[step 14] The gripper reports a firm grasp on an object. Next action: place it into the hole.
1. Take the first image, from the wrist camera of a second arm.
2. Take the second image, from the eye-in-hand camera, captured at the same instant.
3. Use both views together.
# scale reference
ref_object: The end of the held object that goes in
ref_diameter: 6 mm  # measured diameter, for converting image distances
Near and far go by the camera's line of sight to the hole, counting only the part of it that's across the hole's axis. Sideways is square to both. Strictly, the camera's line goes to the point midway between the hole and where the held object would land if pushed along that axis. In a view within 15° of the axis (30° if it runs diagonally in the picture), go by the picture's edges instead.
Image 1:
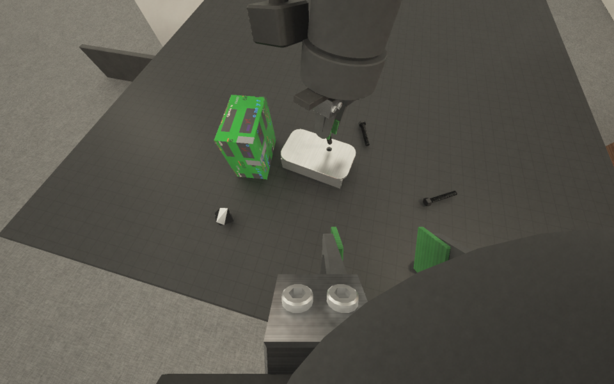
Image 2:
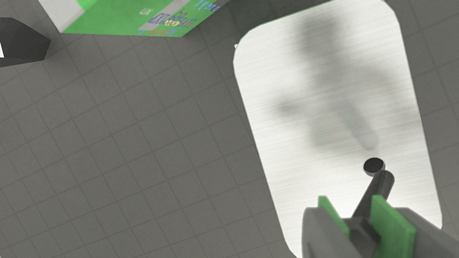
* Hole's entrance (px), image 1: (329, 149)
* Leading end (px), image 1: (329, 142)
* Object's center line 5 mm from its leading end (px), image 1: (329, 140)
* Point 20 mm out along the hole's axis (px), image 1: (330, 138)
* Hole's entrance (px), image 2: (374, 167)
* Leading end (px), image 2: (384, 178)
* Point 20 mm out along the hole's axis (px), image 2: (385, 190)
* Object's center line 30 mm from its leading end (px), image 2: (363, 222)
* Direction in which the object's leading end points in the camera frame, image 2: [0.52, -0.23, 0.82]
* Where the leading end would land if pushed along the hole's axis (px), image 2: (378, 165)
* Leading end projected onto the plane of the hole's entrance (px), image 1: (329, 148)
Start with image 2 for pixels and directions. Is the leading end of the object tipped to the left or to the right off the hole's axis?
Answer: Right
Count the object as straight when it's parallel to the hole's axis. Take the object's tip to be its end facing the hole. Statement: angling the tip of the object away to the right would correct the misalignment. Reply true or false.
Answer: false
